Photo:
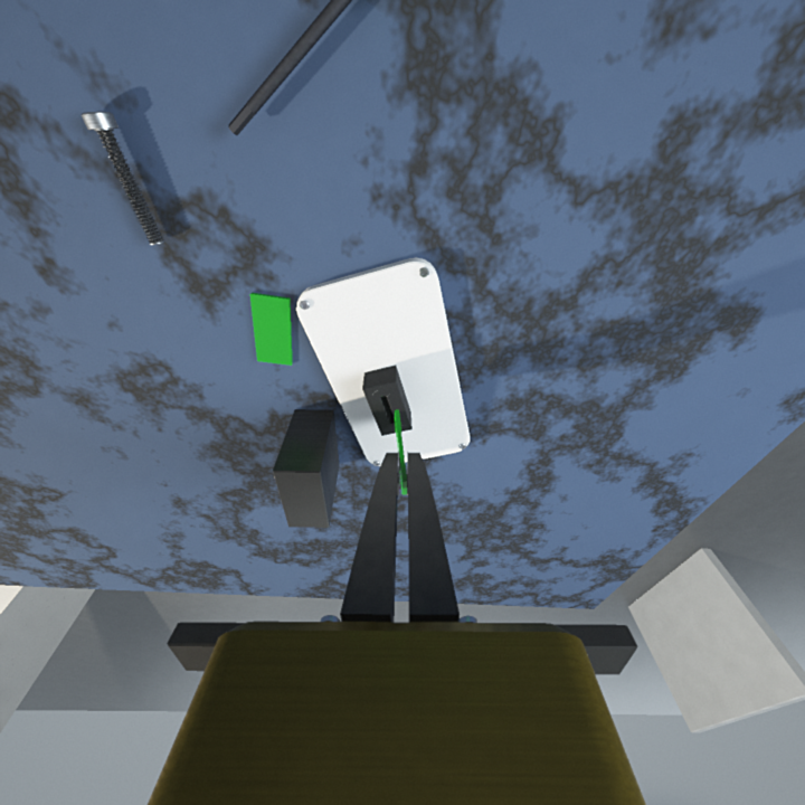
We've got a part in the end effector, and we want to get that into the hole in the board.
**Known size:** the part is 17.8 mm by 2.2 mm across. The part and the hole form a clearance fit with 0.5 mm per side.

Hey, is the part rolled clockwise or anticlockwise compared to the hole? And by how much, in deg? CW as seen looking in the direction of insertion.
clockwise, 14 degrees
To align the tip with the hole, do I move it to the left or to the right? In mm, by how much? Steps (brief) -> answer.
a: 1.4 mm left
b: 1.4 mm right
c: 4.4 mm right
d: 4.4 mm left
Tip at (396, 419), hole at (388, 410)
Gap along the axis ≈ 4.2 mm
Pushed straight in, it lands at (396, 413)
Its miss has a component of 8.4 px to the right
Scale that way ≈ 1.91 px/mm
Offset = 8.4 / 1.91 = 4.4 mm
Answer: d
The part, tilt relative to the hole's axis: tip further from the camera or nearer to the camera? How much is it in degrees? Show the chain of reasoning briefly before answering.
Tip at (396, 419)
30 mm back along its center line: (403, 473)
If it were straight, that would be at (397, 462)
The difference has a component of 13.8 px further from the camera
At about 1.48 px/mm, that's 13.8 / 1.48 = 9.3 mm
Its back end leans asin(9.3 / 30) = 18° that way, so its tip points nearer to the camera
Answer: nearer, 18 degrees
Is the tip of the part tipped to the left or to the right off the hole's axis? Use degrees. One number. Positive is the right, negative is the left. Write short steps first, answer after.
Tip at (396, 419)
30 mm back along its center line: (403, 473)
If it were straight, that would be at (397, 462)
The difference has a component of 6.0 px to the right
At about 2.19 px/mm, that's 6.0 / 2.19 = 2.7 mm
Its back end leans asin(2.7 / 30) = 5° that way, so its tip points to the left
Answer: -5
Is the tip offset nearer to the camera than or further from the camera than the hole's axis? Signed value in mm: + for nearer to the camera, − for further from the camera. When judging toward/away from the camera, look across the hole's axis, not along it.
-2.0
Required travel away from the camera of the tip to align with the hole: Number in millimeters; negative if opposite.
-2.0
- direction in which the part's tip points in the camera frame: [-0.11, -0.82, 0.56]
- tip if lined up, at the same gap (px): (388, 416)
